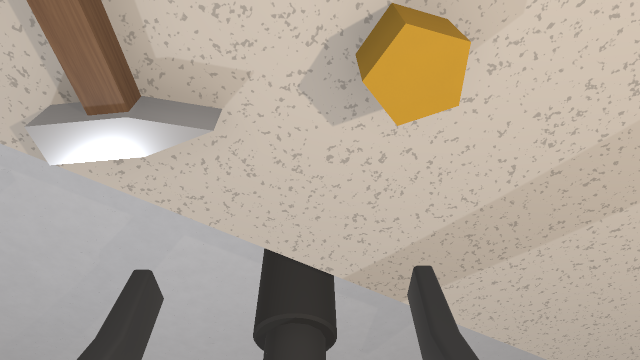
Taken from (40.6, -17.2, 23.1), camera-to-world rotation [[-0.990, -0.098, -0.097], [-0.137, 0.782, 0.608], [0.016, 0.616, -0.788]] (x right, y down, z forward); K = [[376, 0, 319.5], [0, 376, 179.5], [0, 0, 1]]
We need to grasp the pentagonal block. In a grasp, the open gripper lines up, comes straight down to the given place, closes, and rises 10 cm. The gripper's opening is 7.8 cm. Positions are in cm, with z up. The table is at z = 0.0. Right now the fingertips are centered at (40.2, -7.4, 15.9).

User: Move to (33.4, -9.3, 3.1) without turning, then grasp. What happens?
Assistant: It's held firmly, and lifts cleanly.
